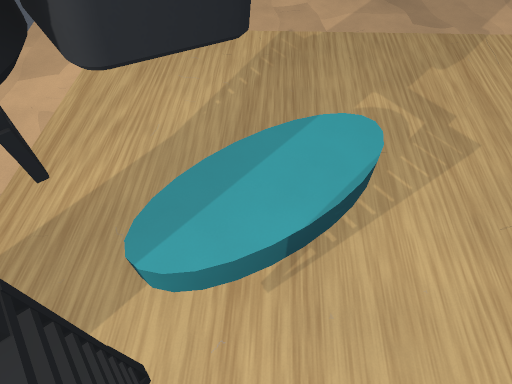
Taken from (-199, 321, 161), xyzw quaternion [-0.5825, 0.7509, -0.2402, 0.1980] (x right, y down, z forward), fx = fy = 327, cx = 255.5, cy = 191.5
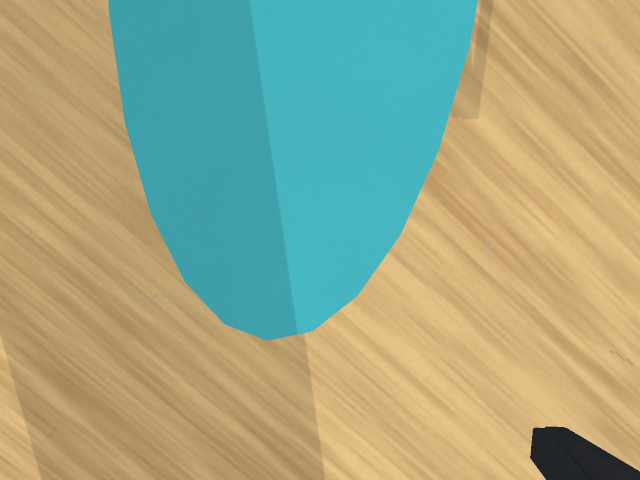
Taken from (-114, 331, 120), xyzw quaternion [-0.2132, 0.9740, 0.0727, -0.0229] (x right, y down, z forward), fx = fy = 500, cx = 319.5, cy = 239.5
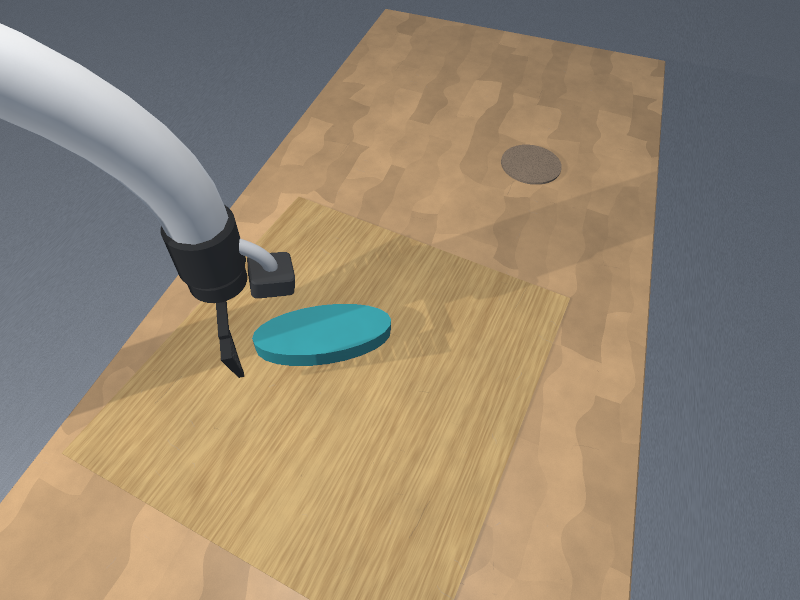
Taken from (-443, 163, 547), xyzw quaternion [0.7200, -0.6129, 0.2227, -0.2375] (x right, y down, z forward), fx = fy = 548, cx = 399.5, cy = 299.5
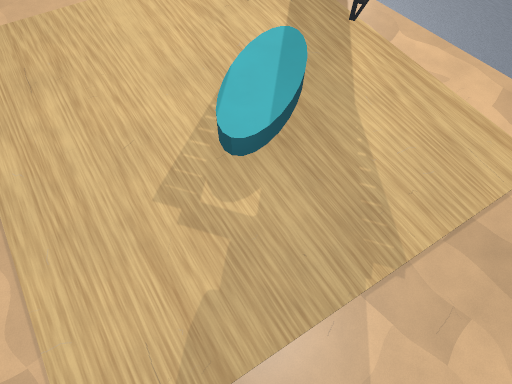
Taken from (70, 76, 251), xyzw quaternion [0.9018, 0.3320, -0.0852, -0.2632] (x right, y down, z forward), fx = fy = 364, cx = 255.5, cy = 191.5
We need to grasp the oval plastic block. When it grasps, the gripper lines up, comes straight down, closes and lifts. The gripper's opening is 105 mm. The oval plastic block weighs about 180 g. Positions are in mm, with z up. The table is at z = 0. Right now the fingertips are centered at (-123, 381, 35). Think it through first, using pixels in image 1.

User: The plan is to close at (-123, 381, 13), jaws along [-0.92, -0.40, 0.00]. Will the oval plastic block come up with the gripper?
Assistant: Open fingertips: (65, 205) and (152, 378)
Their height above the table: 13 mm
Way in: clear.
Between the pads: nothing. They close 11 mm to the side of it.
Answer: No.
